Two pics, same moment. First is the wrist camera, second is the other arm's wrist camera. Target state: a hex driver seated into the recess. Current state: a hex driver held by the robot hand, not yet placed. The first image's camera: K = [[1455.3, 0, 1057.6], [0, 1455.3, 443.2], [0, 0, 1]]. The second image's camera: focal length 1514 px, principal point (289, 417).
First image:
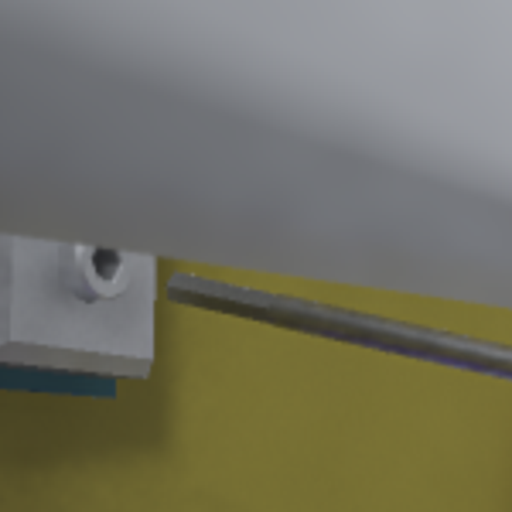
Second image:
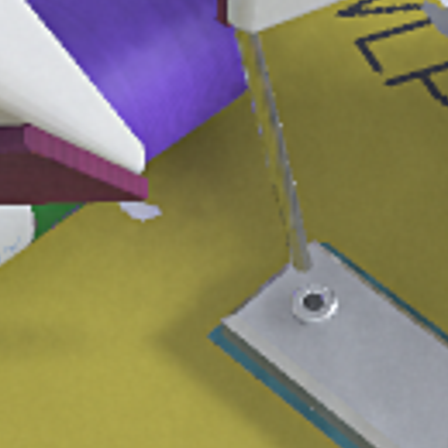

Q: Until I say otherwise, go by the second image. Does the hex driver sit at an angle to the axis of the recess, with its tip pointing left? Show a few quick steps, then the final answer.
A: Tip at (303, 267)
30 mm back along its center line: (267, 120)
If it were straight, that would be at (299, 142)
The difference has a component of 31.9 px left
At about 7.24 px/mm, that's 31.9 / 7.24 = 4.4 mm
Its back end leans asin(4.4 / 30) = 8° that way, so its tip points right
Answer: no
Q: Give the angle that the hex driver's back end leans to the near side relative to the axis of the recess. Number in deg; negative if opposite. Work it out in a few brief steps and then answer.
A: Tip at (303, 267)
30 mm back along its center line: (267, 120)
If it were straight, that would be at (299, 142)
The difference has a component of 26.1 px to the far side
At about 5.62 px/mm, that's 26.1 / 5.62 = 4.6 mm
Its back end leans asin(4.6 / 30) = 9° that way, so its tip points to the near side
Answer: -9
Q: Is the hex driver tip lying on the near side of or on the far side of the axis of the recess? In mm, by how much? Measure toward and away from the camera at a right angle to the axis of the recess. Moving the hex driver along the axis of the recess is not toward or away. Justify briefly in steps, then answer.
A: The second image: tip at (303, 267), recess at (313, 301)
The first image: tip at (175, 286), recess at (107, 261)
Let g be the gap along the axis, d the offset away from the second image's camera, and s the offset to the right in the second image
s ≈ -1.4 mm
In the second image it looks 5.3 mm out along the axis: 0.55 g + 0.83 d = 5.3
In the first image it looks 5.1 mm out along the axis: 0.81 g - 0.48 d - 0.34 s = 5.1
Solving: g = 6.8 mm, d = 1.9 mm
Answer: 1.9 mm to the far side
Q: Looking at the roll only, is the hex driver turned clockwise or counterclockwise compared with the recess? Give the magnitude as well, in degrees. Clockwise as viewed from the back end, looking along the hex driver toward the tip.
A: Hard to tell from this view: probably between 19° clockwise and 11° counterclockwise. I'd look again from closer, or from another side.
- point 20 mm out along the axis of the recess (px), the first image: (318, 261)
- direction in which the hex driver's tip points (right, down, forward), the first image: [-0.97, -0.22, 0.06]
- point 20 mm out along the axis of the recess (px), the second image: (312, 226)
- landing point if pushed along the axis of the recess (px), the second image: (304, 291)
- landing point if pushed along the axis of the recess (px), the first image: (104, 286)
